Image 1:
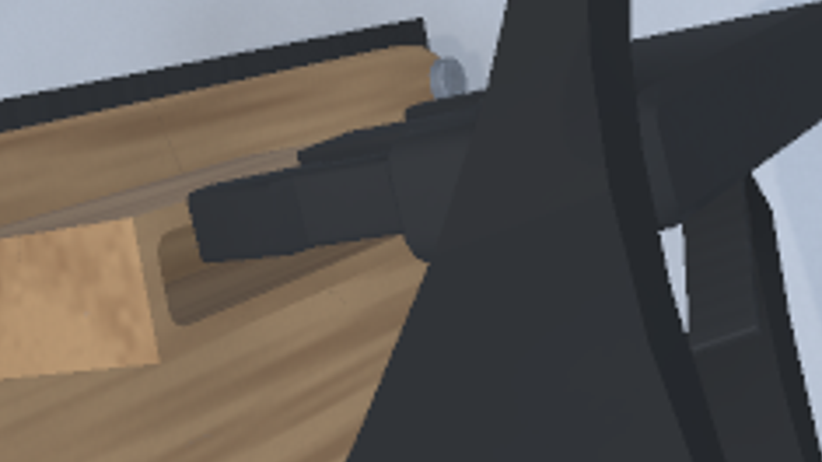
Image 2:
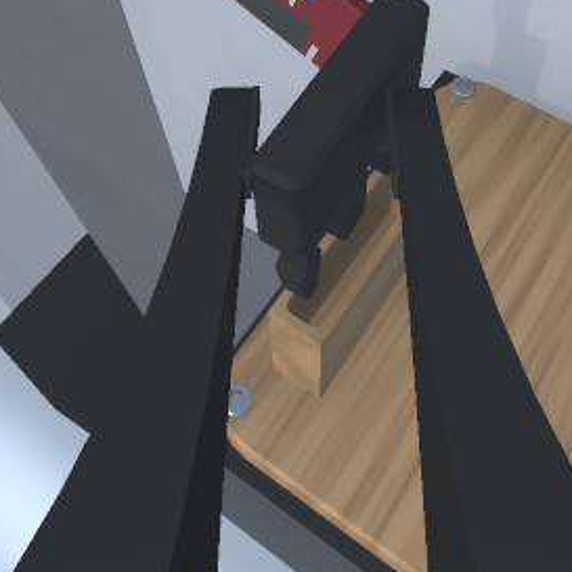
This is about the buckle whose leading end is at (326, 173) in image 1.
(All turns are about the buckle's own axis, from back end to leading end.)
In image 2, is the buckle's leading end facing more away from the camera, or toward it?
away
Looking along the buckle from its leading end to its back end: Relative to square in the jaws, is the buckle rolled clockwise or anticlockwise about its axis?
anticlockwise
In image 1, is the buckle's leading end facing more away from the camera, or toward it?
away
